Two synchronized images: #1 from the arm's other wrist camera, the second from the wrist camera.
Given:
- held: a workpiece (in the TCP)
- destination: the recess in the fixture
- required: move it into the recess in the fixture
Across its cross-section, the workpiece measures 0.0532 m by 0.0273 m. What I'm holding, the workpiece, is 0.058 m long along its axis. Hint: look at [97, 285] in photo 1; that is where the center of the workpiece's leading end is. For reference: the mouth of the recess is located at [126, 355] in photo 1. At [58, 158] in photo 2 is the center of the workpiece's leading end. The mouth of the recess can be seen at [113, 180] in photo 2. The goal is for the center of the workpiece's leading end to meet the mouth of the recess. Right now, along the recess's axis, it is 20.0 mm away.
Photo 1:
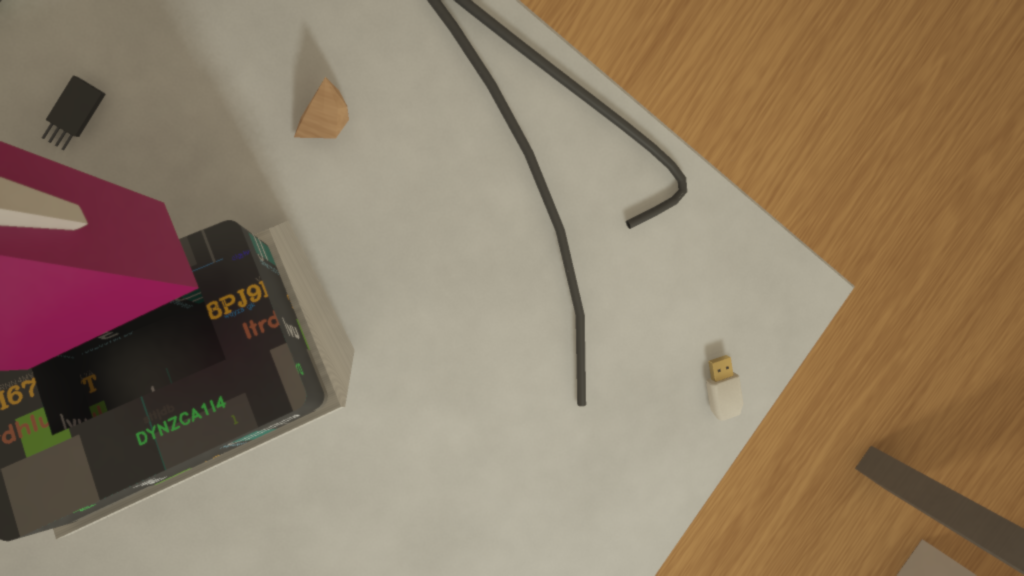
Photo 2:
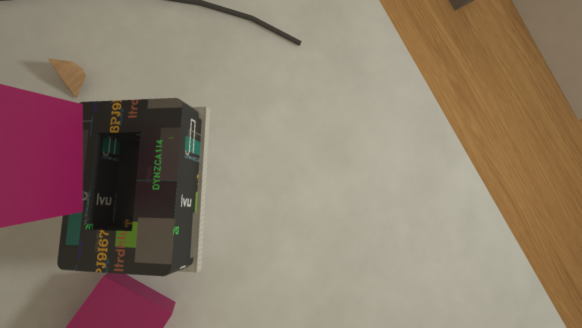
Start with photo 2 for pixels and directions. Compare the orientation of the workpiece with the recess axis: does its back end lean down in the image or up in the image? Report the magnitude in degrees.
down, 7.3°
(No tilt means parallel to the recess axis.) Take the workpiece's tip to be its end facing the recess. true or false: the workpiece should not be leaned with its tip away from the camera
true
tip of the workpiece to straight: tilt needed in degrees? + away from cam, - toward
-4.1°
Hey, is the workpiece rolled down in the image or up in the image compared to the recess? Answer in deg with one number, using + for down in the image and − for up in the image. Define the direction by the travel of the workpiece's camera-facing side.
0.0
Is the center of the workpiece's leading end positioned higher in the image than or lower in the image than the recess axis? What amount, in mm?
higher, 7.4 mm
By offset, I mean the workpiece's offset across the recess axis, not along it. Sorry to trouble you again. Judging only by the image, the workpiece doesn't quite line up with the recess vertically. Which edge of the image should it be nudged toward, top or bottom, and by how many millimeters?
Bottom, 7.4 mm
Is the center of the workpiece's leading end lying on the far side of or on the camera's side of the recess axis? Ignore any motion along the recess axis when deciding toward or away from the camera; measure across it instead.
far side
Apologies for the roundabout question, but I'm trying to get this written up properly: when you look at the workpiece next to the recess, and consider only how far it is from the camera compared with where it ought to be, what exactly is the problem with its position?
It's too far from the camera
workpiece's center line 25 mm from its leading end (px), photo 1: [12, 273]
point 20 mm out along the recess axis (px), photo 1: [80, 349]
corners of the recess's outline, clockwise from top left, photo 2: [96, 132], [140, 131], [132, 231], [85, 229]
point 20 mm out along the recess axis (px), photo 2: [83, 176]
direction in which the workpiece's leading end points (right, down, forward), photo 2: [0.11, 0.00, 0.99]
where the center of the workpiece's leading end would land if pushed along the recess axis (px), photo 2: [90, 163]
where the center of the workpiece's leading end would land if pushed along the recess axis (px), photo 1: [141, 298]
